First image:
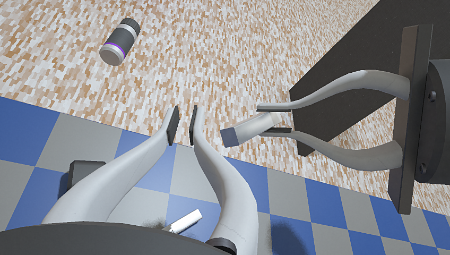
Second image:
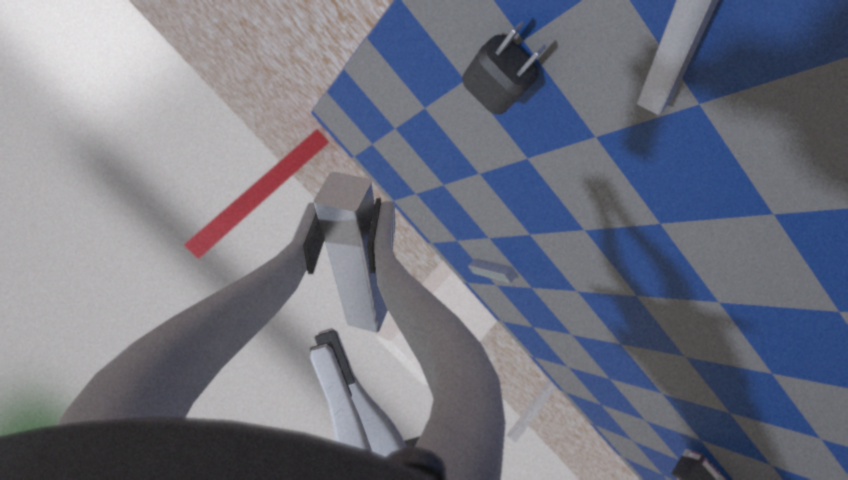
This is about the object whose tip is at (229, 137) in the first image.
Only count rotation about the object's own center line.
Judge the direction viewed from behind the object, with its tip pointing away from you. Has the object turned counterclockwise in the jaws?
no
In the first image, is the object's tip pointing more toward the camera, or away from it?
toward
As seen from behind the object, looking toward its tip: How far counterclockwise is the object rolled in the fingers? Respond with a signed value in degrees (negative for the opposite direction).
-17
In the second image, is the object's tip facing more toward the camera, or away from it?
away
